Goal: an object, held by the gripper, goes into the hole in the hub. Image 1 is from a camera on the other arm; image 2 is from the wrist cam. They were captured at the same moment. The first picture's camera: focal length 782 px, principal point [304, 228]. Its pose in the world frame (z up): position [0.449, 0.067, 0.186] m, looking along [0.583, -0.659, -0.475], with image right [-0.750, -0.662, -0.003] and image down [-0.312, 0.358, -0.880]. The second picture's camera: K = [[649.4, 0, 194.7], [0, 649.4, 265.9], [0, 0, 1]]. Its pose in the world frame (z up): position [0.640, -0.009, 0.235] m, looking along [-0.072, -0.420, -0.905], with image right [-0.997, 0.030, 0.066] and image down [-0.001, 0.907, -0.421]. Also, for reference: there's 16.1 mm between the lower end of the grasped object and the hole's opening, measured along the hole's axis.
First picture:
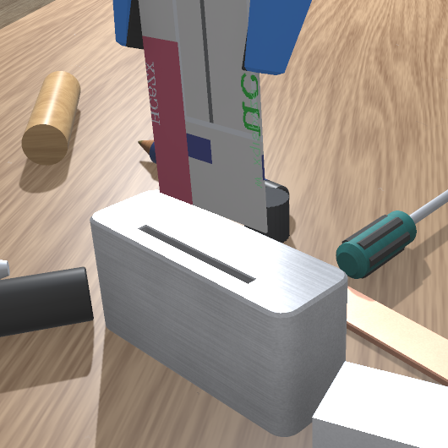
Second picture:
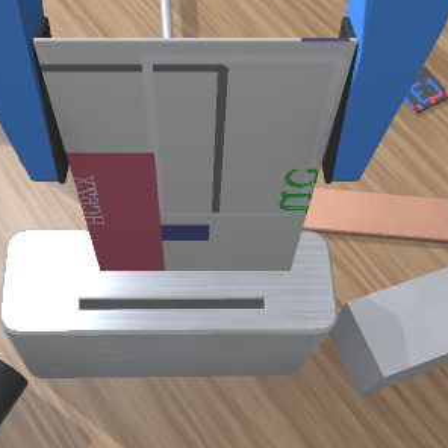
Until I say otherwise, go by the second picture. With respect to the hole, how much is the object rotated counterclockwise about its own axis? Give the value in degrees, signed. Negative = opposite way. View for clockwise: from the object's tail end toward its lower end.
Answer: -1.8
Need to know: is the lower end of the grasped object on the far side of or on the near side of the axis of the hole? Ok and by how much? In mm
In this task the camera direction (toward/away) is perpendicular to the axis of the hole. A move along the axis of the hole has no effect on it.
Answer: 4.7 mm to the far side
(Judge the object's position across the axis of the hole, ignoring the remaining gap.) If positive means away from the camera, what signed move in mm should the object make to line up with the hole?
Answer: -4.7 mm
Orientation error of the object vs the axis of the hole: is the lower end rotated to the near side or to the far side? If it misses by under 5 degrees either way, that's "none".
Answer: none
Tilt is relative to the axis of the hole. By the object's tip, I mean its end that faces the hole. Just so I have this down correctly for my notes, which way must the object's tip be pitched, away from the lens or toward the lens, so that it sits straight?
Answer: Away
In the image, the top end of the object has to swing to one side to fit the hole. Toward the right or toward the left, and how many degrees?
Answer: Toward the right, 4.0°
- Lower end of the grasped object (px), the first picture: [210, 211]
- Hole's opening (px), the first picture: [193, 252]
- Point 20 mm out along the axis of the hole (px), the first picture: [189, 200]
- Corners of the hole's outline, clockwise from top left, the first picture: [138, 228], [145, 225], [254, 278], [248, 282]
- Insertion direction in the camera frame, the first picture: [0.00, 0.88, 0.47]
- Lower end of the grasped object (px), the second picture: [195, 269]
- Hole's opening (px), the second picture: [173, 303]
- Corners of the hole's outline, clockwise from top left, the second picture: [80, 299], [264, 298], [265, 307], [79, 308]
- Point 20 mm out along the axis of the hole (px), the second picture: [176, 276]
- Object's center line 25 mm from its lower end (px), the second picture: [195, 225]
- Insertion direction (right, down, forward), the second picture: [-0.07, 0.42, 0.90]
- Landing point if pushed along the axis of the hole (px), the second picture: [191, 291]
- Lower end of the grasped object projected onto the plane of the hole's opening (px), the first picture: [213, 253]
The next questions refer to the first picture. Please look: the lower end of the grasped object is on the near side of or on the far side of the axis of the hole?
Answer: Near side
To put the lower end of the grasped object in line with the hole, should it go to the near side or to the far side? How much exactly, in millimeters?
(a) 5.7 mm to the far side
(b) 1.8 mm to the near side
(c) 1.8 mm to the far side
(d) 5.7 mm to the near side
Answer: c
